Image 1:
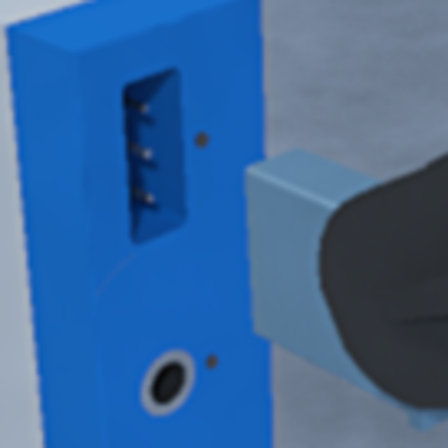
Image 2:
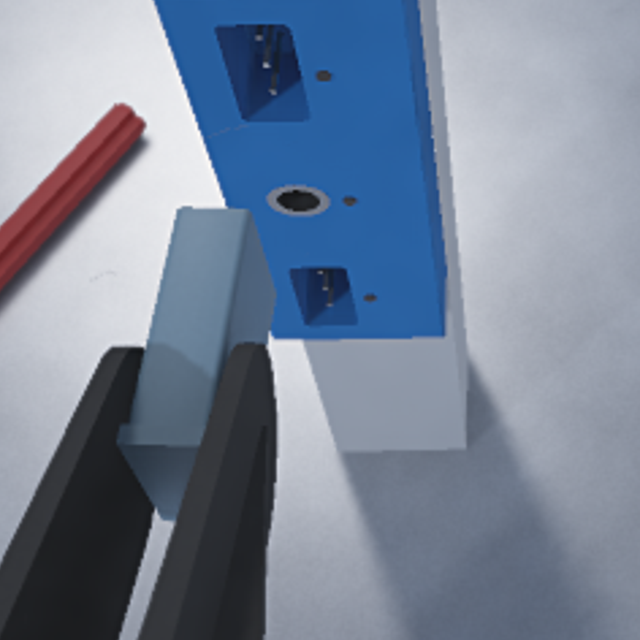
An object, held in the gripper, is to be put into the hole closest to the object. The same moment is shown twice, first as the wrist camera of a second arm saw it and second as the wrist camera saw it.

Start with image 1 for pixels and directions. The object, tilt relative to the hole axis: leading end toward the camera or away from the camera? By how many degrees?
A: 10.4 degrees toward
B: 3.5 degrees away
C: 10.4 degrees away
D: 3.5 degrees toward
B
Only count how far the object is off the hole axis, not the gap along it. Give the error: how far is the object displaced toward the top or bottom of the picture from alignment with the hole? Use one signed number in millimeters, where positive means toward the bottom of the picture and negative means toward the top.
+3 mm
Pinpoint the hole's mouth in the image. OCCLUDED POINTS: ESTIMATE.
[155, 157]
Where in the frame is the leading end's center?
[276, 240]
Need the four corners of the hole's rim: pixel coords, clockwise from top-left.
[121, 85], [179, 64], [187, 224], [131, 248]
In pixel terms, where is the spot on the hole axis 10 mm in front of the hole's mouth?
[210, 181]
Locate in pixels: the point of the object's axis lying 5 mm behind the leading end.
[305, 254]
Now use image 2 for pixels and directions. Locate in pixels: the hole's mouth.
[265, 75]
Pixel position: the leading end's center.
[229, 252]
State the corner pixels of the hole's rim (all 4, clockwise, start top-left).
[213, 25], [289, 24], [312, 121], [242, 122]
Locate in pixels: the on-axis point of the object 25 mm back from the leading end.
[188, 460]
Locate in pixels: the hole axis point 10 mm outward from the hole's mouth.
[256, 143]
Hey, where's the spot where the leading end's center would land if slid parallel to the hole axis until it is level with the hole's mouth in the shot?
[250, 86]
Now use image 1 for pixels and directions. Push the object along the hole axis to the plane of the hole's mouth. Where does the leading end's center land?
[142, 180]
